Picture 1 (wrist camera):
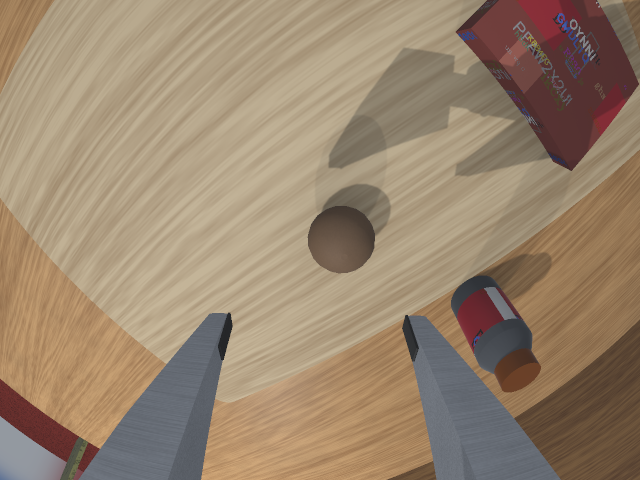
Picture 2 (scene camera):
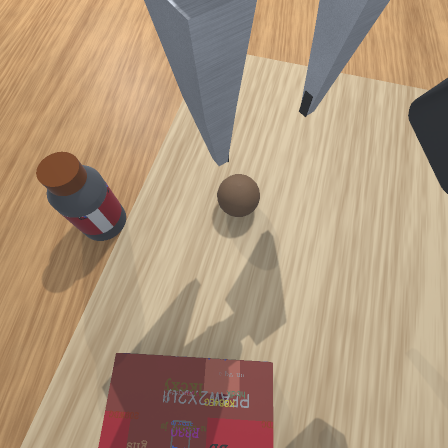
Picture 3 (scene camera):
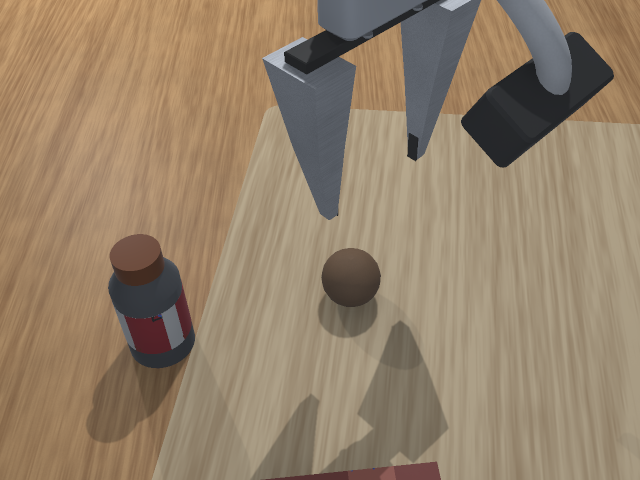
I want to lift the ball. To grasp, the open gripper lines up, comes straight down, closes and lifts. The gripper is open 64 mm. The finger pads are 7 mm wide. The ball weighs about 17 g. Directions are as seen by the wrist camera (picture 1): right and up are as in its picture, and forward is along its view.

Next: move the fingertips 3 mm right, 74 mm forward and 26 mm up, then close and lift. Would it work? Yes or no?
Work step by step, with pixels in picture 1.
Open fingertips: (268, 244) and (377, 247)
Their height above the table: 15 mm
Way in: clear.
The fingers overlap it by 22 mm from their tips.
Width at the pads: 36 mm
Once gripped, the pads press on it about 20° from head-on.
Weight: about 17 g
Center of mass: (341, 239), 7 mm horizontally from the middle of where it's gripped
The pads can hold that.
Answer: Yes
